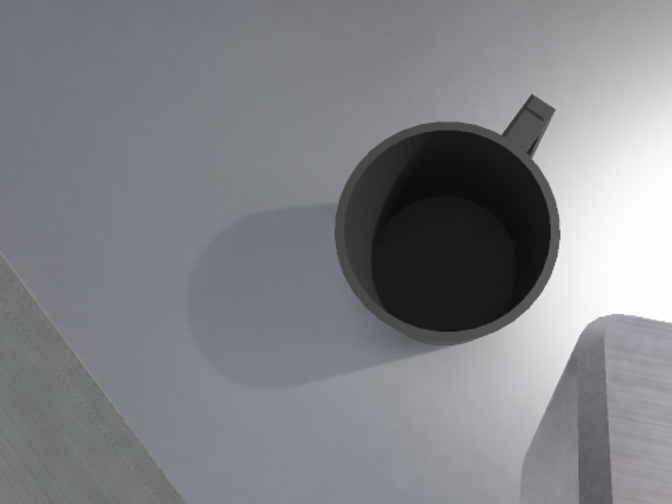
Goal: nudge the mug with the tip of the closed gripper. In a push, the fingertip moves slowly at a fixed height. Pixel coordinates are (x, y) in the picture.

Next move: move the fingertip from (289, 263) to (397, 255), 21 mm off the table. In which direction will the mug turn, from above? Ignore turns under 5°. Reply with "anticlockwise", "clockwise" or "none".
none
